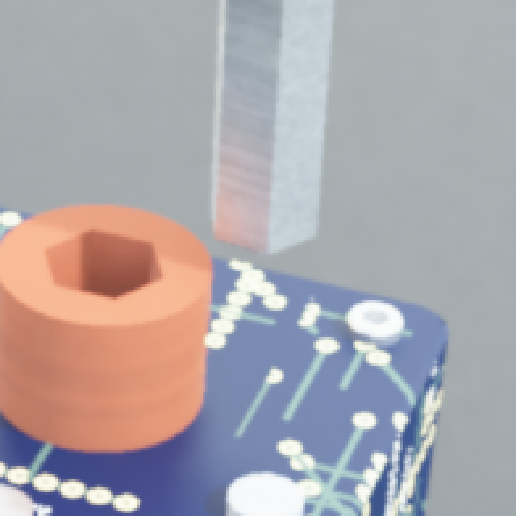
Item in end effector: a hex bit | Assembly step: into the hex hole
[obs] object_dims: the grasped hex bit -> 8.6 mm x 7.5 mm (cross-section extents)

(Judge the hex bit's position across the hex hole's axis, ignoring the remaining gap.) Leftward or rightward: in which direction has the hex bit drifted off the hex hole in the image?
Rightward
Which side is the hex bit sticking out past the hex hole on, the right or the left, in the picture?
right
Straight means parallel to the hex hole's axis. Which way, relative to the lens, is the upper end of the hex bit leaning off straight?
Toward the lens
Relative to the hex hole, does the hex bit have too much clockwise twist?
Yes.
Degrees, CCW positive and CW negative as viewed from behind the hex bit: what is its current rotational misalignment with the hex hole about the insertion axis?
-8°
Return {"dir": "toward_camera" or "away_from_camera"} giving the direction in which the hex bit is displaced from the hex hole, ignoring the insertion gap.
{"dir": "away_from_camera"}
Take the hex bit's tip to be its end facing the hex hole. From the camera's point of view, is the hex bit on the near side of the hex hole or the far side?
The far side.
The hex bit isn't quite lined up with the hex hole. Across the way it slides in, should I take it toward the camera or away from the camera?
toward
